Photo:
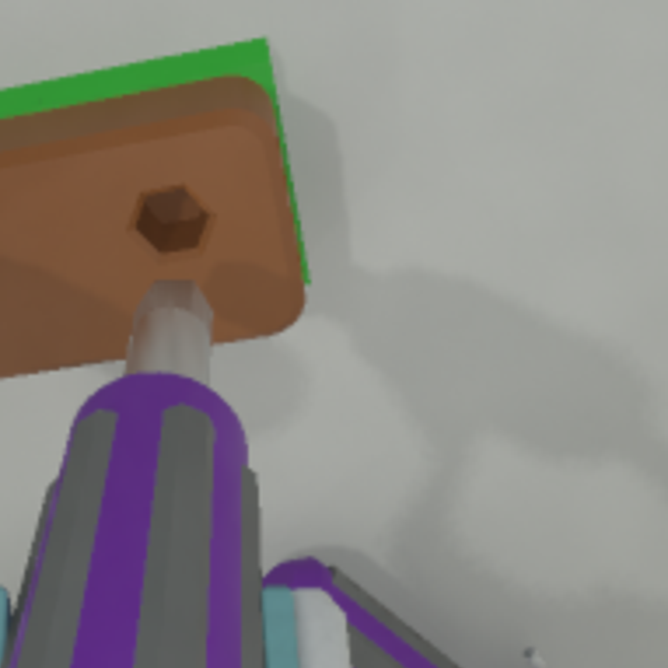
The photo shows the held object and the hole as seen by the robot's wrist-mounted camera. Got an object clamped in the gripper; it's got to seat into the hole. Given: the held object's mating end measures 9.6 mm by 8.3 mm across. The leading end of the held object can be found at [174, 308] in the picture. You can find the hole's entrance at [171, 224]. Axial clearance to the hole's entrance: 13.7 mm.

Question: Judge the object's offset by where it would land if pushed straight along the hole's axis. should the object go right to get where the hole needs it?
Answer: no
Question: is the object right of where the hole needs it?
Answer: yes
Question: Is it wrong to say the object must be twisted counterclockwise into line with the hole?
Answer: No
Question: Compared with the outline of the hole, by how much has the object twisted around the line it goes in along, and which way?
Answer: Clockwise, 12.6°.
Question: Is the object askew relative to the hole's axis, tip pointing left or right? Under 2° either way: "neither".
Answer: neither
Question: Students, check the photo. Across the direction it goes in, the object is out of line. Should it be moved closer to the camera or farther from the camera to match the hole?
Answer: Closer
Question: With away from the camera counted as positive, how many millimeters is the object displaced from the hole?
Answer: 5.3 mm
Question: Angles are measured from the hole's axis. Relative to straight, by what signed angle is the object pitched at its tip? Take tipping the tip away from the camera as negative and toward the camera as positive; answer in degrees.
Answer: -2.3°
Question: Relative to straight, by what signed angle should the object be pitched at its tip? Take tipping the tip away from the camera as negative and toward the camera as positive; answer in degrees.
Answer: +2.3°
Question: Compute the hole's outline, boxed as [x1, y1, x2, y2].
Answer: [135, 192, 207, 256]
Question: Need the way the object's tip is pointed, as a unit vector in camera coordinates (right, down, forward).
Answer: [0.08, -0.37, 0.93]
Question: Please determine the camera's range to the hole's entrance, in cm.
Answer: 15.7 cm
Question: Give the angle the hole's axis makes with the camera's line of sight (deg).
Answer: 23.7°
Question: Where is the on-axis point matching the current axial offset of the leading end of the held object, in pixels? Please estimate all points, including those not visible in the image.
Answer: [166, 269]
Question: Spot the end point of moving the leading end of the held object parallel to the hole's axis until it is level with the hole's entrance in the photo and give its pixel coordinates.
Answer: [178, 261]
